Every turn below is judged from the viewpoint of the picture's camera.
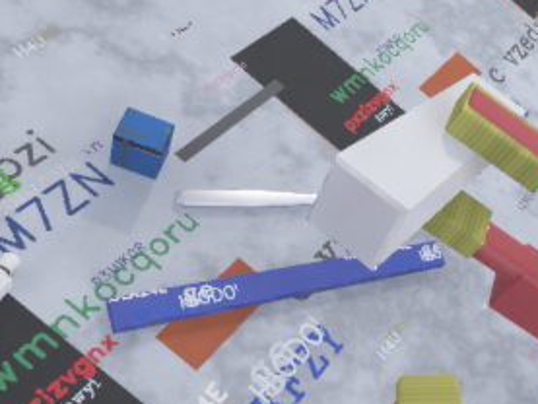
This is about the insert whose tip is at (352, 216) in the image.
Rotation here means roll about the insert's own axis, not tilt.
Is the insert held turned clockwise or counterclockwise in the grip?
counterclockwise
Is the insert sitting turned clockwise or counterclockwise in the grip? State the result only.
counterclockwise
